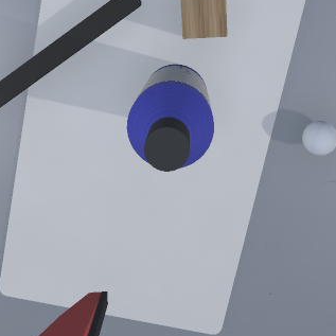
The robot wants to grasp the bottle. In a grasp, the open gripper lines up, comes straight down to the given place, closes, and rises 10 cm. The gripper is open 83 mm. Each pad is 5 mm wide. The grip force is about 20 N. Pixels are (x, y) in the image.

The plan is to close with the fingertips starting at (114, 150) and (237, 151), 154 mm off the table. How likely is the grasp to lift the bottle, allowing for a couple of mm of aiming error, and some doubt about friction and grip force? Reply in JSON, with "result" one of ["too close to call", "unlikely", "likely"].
{"result": "too close to call"}
